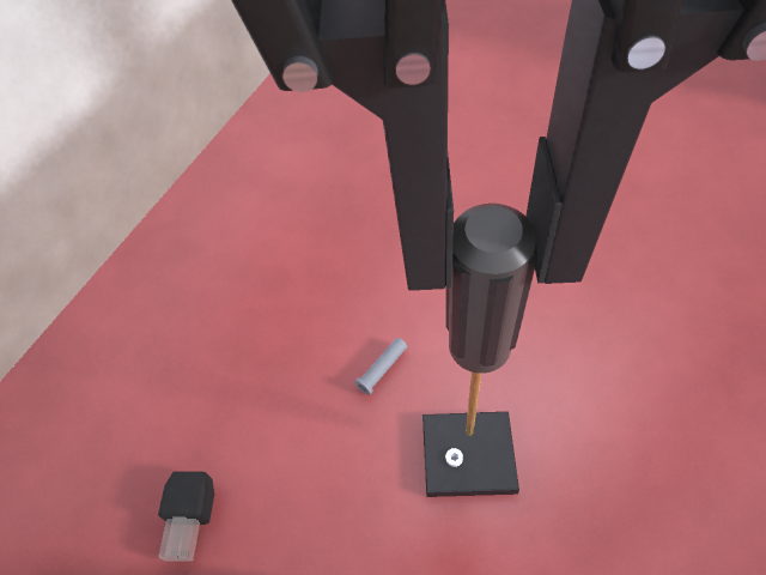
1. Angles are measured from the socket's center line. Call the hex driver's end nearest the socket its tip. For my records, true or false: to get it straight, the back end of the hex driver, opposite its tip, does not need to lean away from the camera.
False
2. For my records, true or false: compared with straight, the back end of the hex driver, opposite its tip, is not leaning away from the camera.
True
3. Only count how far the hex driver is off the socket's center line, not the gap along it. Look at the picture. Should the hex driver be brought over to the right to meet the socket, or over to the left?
left
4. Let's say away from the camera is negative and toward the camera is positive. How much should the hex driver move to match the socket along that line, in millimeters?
+5 mm
